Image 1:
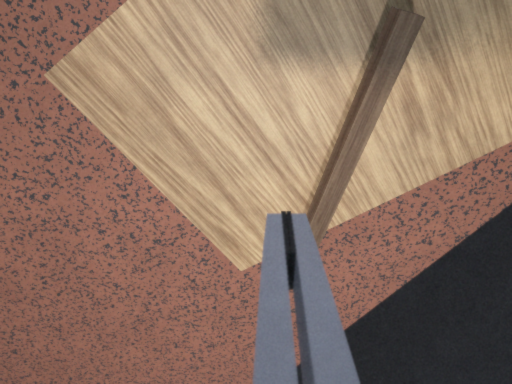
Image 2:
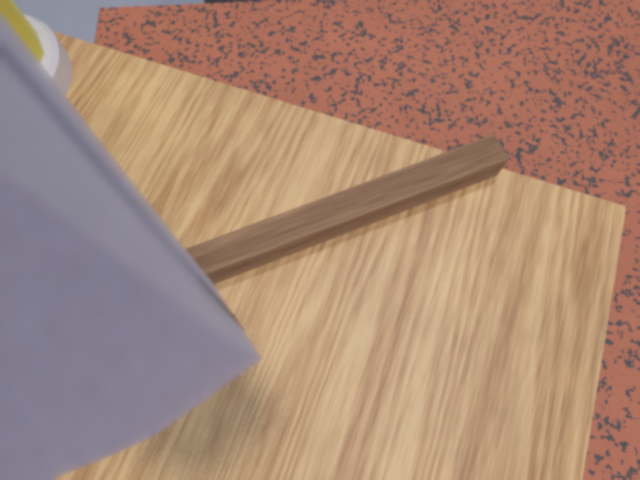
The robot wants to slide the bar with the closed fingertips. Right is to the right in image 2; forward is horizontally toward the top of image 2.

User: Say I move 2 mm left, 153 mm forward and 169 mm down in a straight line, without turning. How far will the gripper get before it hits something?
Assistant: All the way
